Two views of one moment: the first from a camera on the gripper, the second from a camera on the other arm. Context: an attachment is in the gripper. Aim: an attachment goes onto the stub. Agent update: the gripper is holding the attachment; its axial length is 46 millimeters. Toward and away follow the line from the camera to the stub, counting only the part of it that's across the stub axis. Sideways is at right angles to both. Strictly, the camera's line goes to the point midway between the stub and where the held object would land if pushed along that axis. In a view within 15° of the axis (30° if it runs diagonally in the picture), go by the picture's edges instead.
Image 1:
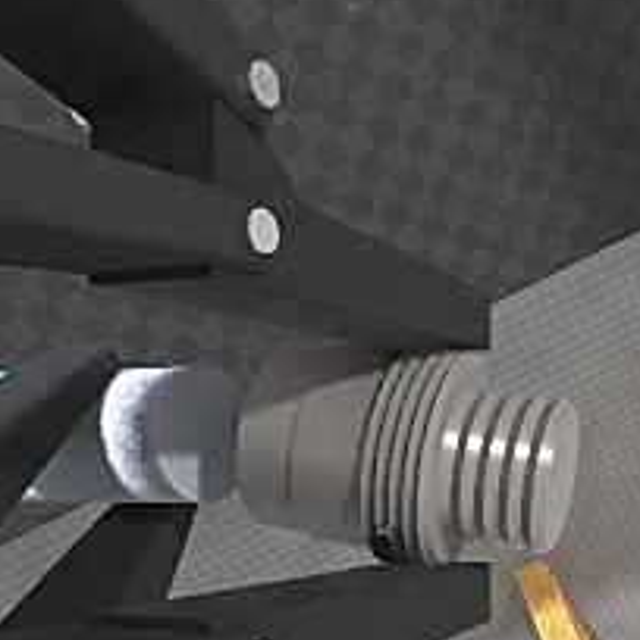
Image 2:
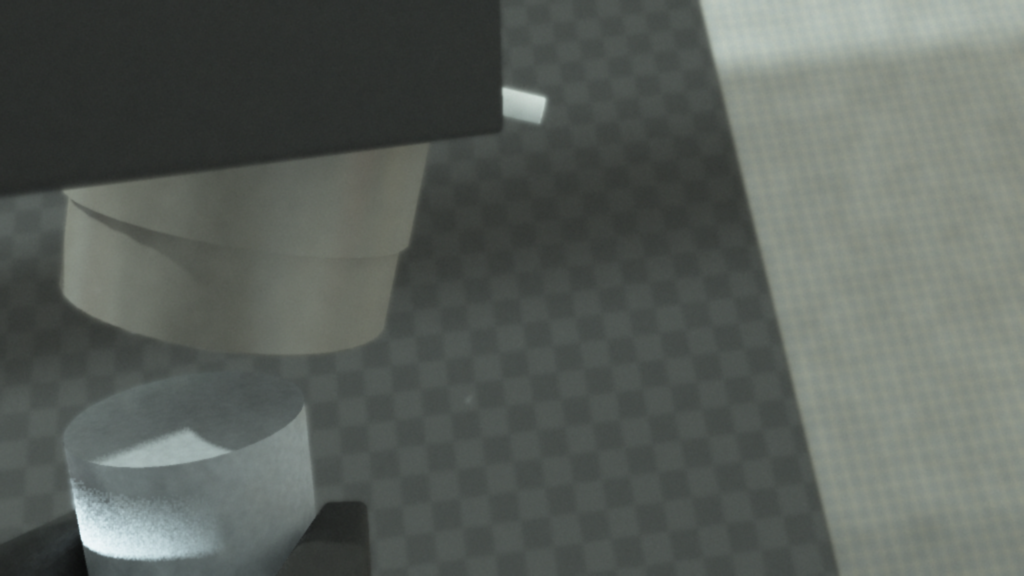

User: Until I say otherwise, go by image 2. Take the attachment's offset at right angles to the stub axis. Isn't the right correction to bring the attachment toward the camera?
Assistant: Yes

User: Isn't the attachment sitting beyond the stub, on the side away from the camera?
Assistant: Yes

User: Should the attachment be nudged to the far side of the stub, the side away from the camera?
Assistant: No

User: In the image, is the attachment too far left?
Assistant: No

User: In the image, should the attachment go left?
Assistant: Yes

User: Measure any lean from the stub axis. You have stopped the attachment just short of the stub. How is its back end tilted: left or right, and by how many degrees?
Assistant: Right, 14°

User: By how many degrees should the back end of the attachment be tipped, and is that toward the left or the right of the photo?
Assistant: 14°, toward the left.

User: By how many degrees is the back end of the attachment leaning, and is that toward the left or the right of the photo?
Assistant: 14°, toward the right.
